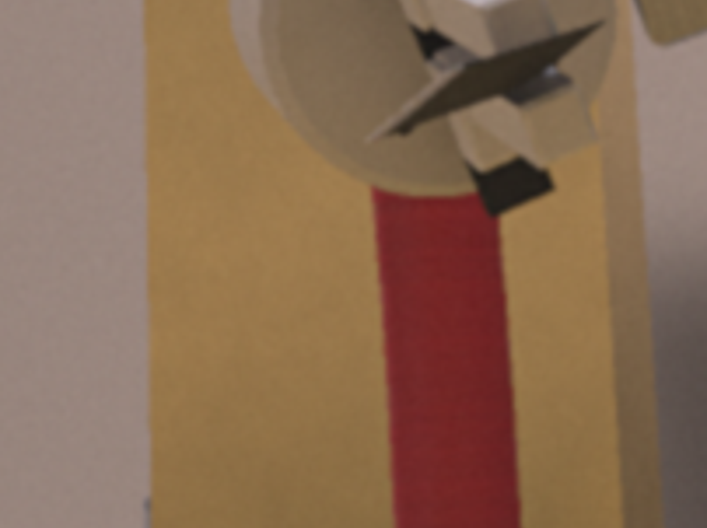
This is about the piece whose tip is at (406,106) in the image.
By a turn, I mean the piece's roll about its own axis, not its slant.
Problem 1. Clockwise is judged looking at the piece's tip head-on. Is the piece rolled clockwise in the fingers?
No

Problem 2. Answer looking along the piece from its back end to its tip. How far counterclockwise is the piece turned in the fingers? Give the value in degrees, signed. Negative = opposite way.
-23

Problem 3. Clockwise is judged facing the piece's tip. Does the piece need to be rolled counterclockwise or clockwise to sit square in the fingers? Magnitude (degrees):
Clockwise, 23°

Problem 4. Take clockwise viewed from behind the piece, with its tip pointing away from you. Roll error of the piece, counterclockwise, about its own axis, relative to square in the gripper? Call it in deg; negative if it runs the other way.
-23
